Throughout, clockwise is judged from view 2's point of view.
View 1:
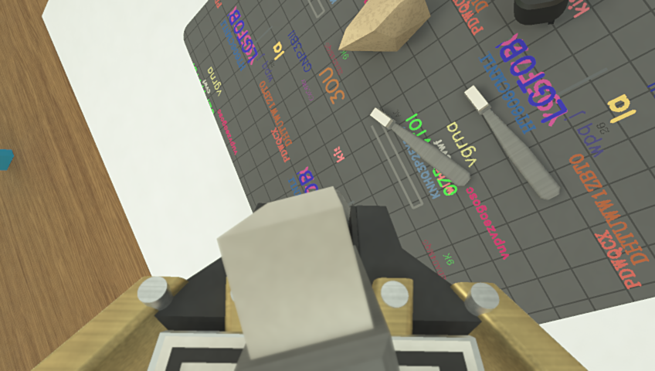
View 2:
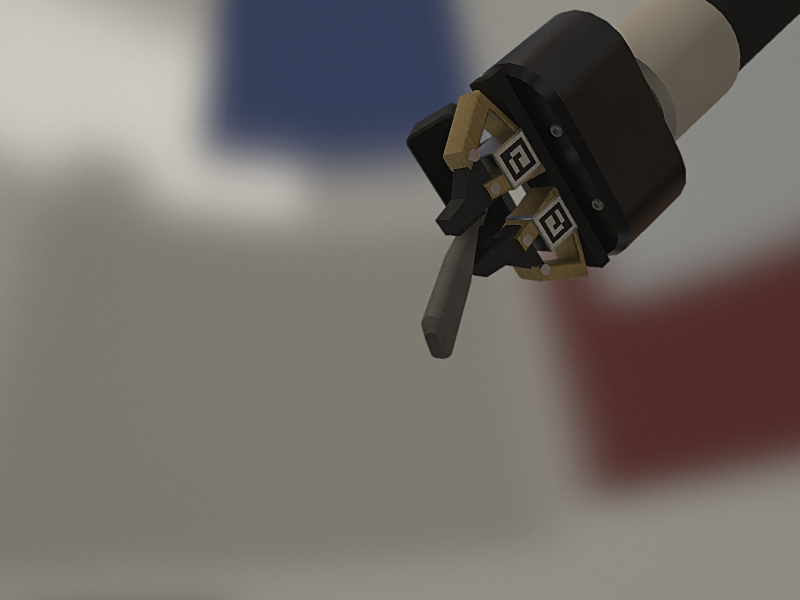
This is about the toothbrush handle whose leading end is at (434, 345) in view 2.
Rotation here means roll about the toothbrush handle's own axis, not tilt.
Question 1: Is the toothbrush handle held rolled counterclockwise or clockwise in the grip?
Clockwise

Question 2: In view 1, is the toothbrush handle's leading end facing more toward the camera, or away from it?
Away

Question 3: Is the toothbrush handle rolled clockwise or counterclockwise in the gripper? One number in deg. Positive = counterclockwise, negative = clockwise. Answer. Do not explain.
-16
